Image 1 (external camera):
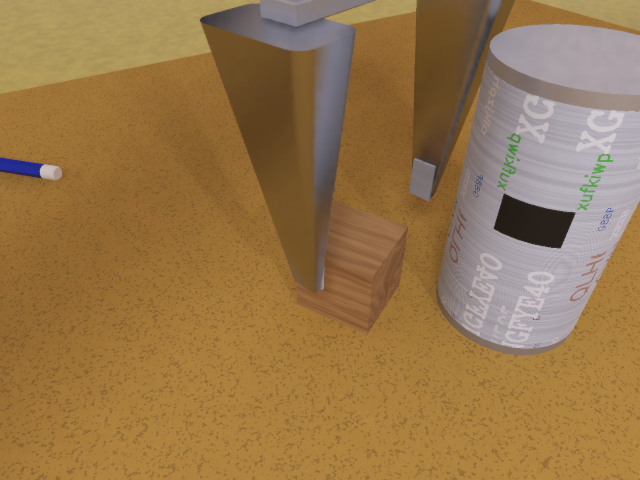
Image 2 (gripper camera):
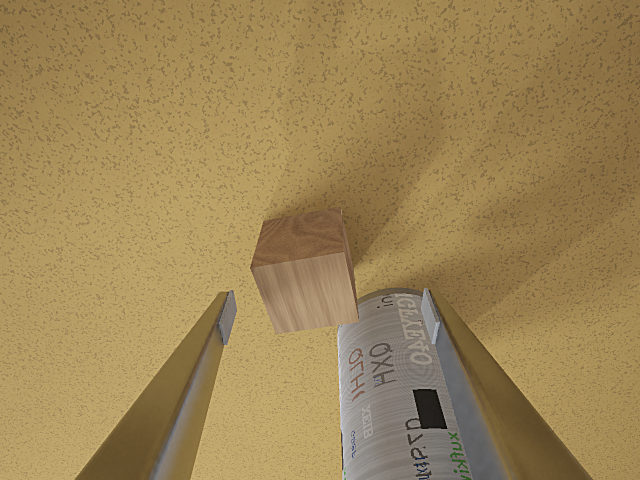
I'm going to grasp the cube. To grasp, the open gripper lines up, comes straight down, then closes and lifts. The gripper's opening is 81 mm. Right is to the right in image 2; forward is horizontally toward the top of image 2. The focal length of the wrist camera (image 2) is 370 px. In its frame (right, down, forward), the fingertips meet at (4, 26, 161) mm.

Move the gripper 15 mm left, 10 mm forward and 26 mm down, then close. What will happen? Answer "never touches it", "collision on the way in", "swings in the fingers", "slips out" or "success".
success
